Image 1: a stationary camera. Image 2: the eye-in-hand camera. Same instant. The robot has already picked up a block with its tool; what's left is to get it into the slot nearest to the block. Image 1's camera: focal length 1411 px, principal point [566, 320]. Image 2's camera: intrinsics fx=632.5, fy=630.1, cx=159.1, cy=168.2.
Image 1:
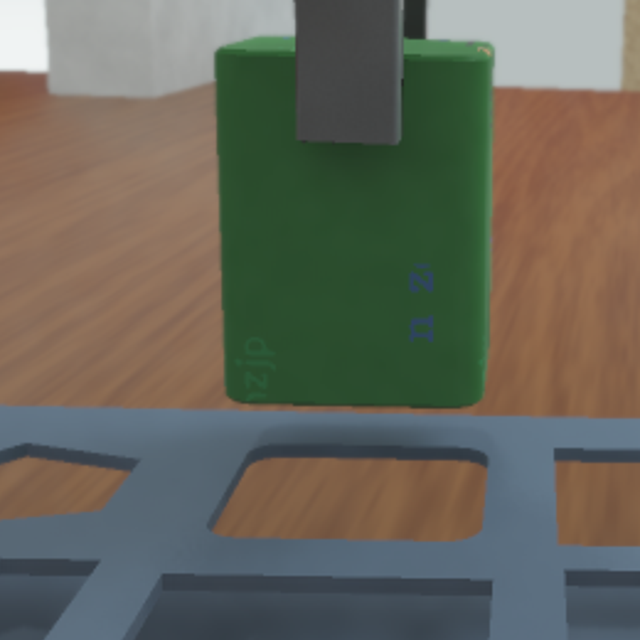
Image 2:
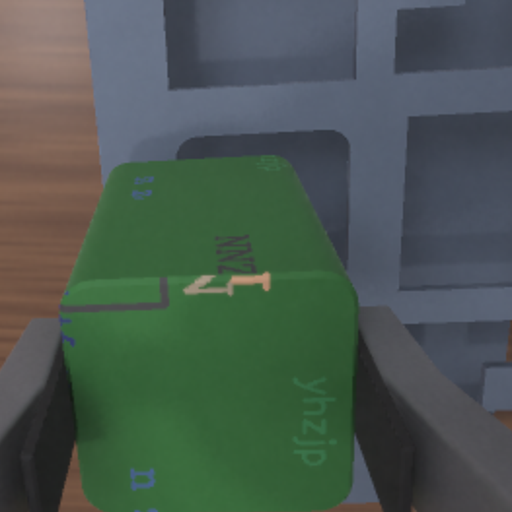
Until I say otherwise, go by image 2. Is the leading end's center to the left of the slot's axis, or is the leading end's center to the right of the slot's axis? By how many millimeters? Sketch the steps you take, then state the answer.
Leading end at [203, 244], slot at [263, 214]
Gap along the axis ≈ 19.9 mm
Pushed straight in, it lands at [202, 218]
Its miss has a component of 61.4 px left
Scale that way ≈ 3.15 px/mm
Offset = 61.4 / 3.15 = 19.5 mm
Final answer: 19.5 mm left
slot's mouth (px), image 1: [357, 488]
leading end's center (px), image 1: [365, 370]
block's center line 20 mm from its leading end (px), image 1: [365, 281]
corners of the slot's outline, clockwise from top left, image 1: [253, 443], [489, 447], [481, 542], [199, 536]
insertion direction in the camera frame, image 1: [-0.03, 0.97, 0.25]
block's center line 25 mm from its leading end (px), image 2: [205, 286]
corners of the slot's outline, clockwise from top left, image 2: [174, 137], [351, 128], [347, 285], [184, 292]
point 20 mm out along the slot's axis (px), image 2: [271, 240]
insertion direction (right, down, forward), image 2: [0.04, -0.31, 0.95]
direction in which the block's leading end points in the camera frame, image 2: [0.04, -0.31, 0.95]
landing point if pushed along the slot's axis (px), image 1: [366, 456]

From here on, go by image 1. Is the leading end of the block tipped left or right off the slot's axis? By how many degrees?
0°
